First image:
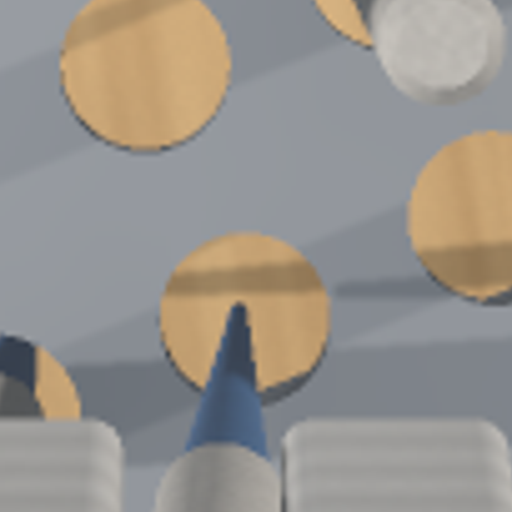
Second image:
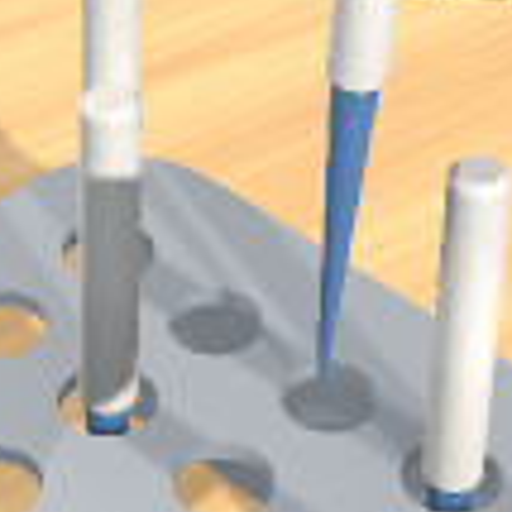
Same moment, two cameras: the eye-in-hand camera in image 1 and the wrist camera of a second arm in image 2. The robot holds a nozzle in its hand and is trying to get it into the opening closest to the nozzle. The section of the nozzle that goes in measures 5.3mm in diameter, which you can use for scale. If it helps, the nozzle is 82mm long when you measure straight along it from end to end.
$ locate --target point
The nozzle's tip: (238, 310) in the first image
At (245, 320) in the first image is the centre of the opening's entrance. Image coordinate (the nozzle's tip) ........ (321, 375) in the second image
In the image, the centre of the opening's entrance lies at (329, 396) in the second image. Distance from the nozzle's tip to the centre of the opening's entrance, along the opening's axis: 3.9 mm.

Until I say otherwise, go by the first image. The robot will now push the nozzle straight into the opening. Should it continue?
Yes. It's lined up and straight, so slide it straight in.
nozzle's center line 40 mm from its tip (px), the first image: (222, 499)
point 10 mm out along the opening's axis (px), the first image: (247, 355)
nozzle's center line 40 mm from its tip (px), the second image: (355, 85)
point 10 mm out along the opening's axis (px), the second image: (333, 327)
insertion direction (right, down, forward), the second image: [-0.04, 0.89, 0.46]
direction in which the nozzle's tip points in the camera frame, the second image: [-0.08, 0.88, 0.48]
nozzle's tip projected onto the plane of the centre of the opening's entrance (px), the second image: (320, 402)
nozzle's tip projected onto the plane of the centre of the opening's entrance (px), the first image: (238, 298)
